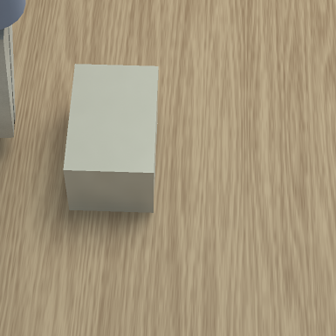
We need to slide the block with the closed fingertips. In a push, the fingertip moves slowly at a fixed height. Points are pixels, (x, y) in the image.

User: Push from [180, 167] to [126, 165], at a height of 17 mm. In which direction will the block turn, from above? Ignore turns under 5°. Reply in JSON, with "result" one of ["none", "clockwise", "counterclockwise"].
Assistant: {"result": "clockwise"}
